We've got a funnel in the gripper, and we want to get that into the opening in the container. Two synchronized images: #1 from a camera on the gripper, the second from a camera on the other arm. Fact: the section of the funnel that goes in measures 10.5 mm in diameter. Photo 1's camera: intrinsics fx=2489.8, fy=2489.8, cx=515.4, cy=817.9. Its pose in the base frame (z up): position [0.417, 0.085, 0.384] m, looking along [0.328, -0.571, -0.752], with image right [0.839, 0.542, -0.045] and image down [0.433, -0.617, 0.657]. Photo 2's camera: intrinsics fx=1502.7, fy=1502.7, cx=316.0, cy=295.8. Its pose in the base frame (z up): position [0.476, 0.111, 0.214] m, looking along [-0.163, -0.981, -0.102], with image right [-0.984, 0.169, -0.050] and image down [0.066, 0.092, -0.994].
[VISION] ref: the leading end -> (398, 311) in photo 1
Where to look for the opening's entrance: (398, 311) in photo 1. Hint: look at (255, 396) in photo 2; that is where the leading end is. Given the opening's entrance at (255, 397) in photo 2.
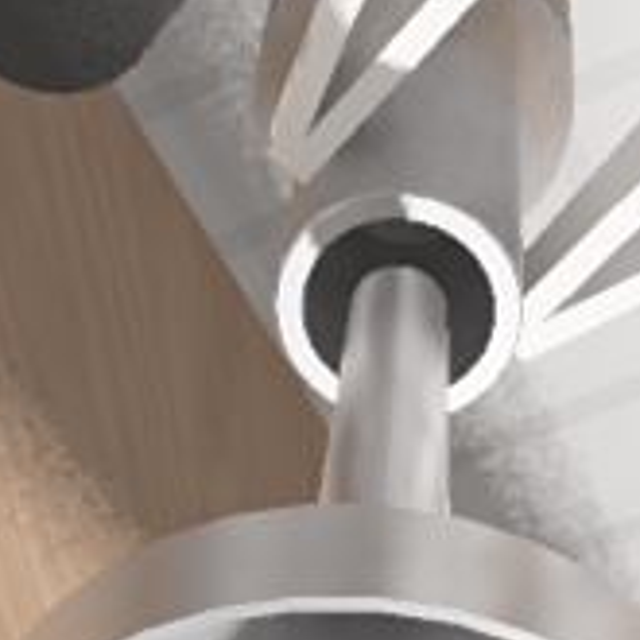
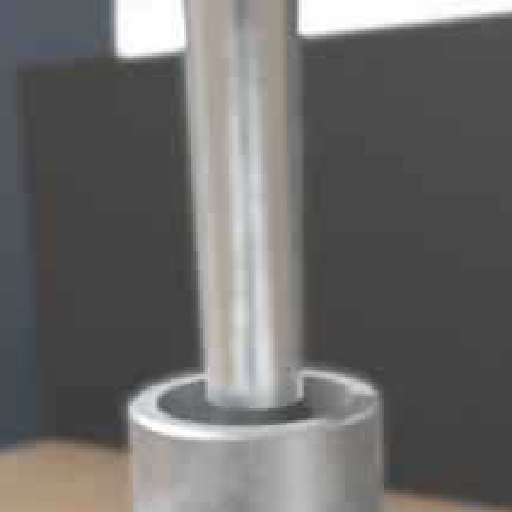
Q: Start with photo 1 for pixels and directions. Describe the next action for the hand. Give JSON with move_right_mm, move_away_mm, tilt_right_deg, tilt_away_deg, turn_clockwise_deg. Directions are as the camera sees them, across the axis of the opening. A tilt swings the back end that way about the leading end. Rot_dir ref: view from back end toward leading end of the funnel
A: {"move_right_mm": 0.0, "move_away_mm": 0.0, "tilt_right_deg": 0, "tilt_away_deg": 0, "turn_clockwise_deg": 0}
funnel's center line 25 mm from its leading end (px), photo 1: (388, 445)
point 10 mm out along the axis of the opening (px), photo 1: (395, 361)
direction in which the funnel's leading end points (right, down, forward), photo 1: [-0.01, -0.59, 0.81]
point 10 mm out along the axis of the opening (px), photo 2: (251, 285)
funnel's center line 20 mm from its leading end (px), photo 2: (246, 167)
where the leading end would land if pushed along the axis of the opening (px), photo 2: (255, 397)
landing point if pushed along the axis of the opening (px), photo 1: (398, 311)
